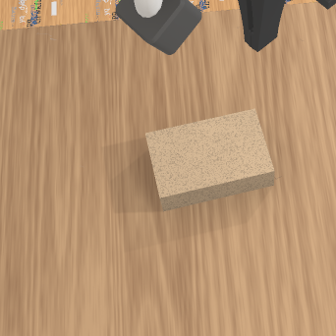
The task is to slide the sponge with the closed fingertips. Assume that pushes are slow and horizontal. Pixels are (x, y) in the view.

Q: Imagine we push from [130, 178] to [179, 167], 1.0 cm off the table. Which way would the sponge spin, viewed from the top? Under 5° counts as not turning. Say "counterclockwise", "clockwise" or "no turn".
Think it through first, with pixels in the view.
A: In the view, it goes mostly right.
The center of mass is at [209, 159].
The push's line passes through the center of mass.
Pushing right, through the center of mass, slides it with almost no turn.
Answer: no turn
